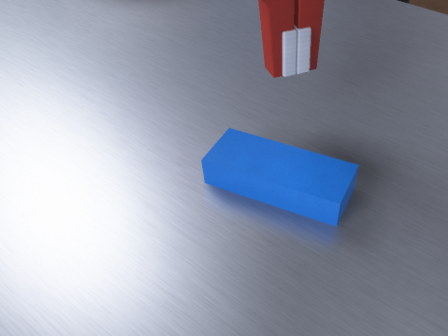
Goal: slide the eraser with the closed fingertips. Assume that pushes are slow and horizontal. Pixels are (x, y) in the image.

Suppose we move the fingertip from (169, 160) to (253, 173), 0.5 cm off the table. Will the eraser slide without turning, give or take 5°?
Yes.
